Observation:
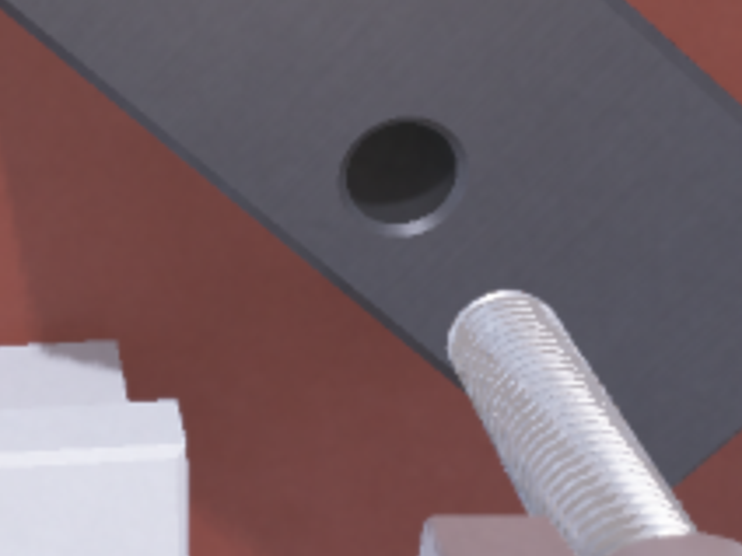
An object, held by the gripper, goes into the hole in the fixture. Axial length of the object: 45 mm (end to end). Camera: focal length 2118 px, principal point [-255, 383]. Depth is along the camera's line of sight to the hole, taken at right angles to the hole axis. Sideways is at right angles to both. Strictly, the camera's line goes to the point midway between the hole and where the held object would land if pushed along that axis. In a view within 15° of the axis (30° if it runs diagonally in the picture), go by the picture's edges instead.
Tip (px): [502, 338]
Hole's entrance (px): [403, 177]
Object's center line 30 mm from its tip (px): [622, 545]
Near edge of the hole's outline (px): [378, 133]
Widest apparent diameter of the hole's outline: 114 px
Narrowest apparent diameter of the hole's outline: 99 px
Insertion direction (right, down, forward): [0.08, -0.43, 0.90]
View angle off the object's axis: 28°
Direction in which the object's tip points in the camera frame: [0.08, -0.43, 0.90]
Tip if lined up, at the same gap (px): [501, 347]
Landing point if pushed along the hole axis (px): [404, 169]
